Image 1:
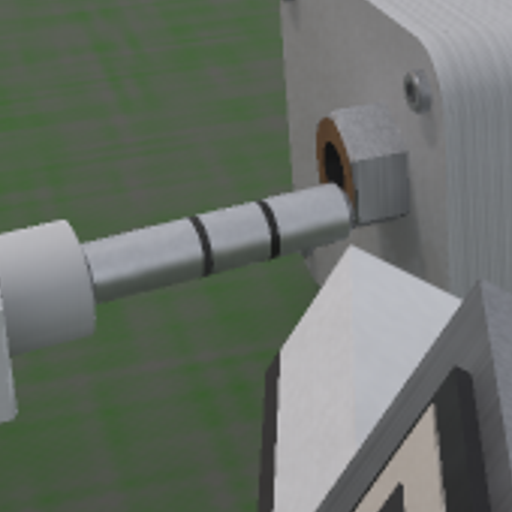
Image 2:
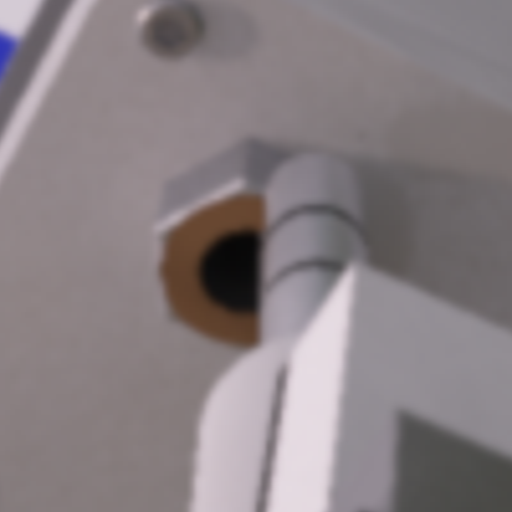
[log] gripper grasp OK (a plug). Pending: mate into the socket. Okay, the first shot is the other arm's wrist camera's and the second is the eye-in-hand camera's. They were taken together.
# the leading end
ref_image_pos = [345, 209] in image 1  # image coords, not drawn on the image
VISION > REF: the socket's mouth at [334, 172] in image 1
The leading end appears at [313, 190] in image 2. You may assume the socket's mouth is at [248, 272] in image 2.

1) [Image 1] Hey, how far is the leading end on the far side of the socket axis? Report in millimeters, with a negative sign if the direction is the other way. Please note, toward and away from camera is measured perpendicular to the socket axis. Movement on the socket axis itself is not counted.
-8.0
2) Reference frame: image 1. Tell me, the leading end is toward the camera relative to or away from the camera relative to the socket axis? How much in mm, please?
8.0 mm toward
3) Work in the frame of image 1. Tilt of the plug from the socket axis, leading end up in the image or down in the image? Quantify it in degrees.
3° up
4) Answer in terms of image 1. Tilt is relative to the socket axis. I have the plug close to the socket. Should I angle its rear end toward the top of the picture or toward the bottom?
Top
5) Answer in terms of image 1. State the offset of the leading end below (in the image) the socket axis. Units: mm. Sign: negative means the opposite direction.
4.2
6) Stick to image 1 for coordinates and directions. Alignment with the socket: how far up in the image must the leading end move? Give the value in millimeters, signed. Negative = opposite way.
4.2
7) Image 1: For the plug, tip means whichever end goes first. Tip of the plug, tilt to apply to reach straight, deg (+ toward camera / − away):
5°
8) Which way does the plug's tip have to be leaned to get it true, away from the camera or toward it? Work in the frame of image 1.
Toward
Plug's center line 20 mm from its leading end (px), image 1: [169, 253]
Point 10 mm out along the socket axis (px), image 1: [249, 188]
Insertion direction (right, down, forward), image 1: [0.94, -0.18, 0.30]
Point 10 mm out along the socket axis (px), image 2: [236, 355]
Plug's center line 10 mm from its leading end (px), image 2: [315, 257]
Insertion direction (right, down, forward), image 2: [-0.06, -0.37, 0.93]
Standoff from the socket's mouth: 2.1 mm
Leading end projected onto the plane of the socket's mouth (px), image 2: [315, 175]
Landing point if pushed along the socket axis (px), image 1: [363, 206]
